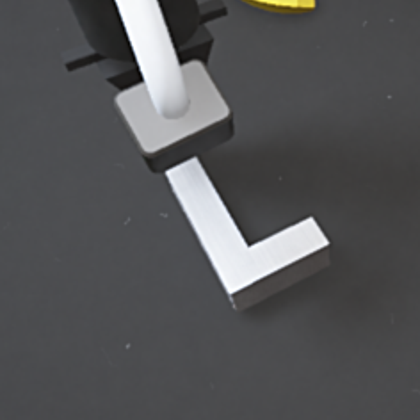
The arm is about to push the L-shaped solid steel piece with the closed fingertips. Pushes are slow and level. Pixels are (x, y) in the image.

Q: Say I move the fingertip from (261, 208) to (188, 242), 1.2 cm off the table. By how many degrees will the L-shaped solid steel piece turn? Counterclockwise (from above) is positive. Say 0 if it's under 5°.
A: 17
